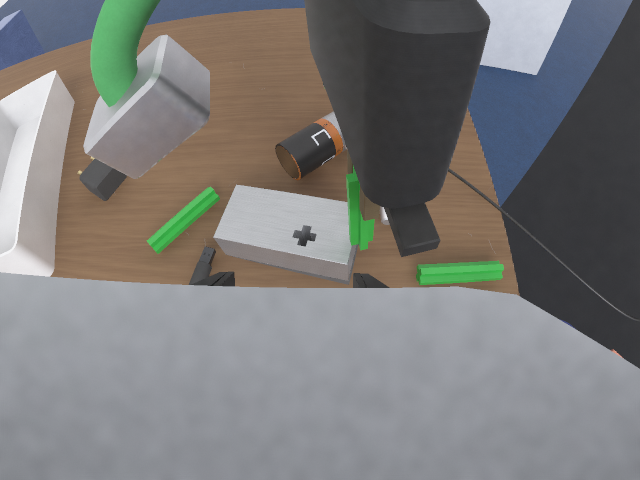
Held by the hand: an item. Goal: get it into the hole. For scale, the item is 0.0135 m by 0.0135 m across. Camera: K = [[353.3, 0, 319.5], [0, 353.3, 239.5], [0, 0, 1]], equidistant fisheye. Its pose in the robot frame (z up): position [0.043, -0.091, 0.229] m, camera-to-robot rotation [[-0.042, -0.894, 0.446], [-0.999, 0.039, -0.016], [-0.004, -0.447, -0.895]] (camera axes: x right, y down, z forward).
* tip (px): [361, 239]
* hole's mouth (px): [304, 235]
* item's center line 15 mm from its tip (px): [361, 228]
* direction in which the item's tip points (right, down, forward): [0.10, 0.45, 0.89]
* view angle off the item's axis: 27°
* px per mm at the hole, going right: 1.6
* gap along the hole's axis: 3.7 mm
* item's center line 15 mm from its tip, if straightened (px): [361, 227]
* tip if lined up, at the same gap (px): [303, 232]

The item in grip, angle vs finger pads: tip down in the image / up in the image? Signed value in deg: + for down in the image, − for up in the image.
-1

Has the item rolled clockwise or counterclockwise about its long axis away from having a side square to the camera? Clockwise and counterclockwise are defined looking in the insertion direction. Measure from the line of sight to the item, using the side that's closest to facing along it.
counterclockwise

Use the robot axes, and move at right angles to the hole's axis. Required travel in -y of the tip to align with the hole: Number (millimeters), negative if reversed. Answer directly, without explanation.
-34.7

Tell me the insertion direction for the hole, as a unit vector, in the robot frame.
[-0.02, -0.08, -1.00]

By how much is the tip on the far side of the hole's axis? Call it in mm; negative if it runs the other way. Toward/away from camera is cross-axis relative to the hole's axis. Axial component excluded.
-9.2

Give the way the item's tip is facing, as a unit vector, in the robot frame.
[-0.01, -0.09, -1.00]

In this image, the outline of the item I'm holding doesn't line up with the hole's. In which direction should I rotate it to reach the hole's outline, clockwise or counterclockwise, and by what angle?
Clockwise, 26°.
